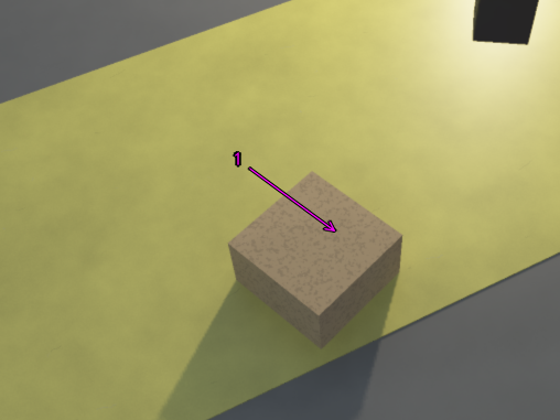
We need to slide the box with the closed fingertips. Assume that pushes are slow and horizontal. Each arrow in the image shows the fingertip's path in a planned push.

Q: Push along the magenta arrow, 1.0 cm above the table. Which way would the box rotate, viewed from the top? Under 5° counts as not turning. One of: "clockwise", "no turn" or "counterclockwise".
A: clockwise
